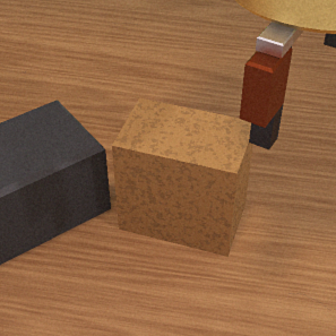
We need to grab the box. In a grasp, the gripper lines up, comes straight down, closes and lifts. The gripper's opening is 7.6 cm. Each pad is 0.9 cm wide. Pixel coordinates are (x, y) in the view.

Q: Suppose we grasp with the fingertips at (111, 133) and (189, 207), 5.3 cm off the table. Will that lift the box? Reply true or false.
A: false
